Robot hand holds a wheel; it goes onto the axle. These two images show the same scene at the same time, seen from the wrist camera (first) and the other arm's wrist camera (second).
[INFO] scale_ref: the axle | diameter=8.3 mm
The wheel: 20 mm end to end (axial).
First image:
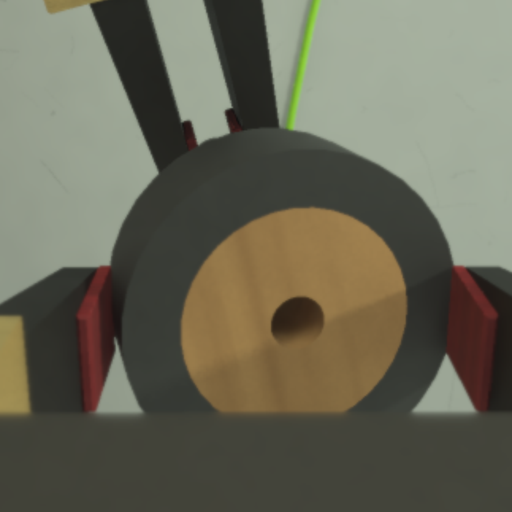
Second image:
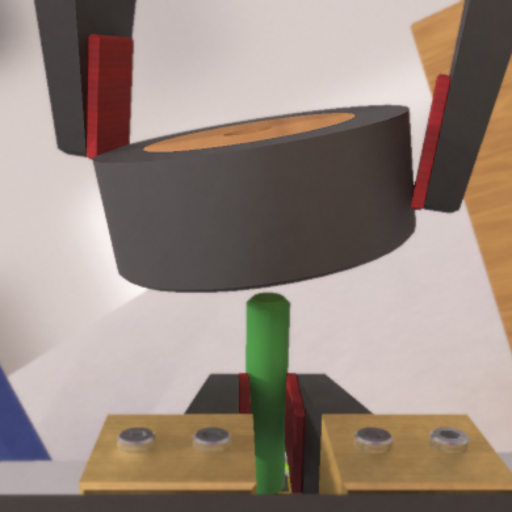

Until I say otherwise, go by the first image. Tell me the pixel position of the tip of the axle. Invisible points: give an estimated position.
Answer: [249, 259]
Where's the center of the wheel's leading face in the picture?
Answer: [261, 280]
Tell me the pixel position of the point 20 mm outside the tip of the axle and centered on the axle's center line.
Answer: [263, 299]
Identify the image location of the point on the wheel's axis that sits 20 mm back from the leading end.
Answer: [297, 322]
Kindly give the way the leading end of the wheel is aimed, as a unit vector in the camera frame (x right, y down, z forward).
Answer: [-0.26, -0.27, 0.93]
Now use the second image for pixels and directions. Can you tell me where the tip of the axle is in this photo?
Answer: [268, 297]
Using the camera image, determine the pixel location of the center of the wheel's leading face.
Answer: [264, 245]
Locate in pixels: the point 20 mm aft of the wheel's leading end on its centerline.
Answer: [248, 131]
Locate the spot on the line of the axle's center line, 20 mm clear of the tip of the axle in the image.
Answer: [270, 188]
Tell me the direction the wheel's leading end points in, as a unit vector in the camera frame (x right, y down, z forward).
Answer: [0.15, 0.91, 0.38]
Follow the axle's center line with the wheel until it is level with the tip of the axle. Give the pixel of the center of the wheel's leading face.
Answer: [263, 295]
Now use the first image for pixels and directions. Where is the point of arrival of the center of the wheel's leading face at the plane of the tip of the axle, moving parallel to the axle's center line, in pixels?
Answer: [255, 262]
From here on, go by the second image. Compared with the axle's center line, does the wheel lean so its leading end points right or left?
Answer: right
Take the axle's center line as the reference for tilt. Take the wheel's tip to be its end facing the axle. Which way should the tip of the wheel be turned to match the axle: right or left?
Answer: Left
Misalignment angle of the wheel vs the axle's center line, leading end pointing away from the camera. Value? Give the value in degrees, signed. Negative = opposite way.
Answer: -1
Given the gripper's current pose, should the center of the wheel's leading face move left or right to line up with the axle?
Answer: right
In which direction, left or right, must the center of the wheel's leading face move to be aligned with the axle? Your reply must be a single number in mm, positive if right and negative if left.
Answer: 0.9
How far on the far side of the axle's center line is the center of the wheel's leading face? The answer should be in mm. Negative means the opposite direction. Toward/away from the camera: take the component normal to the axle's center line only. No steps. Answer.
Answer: 0.8
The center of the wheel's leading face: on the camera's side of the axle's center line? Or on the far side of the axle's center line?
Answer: far side
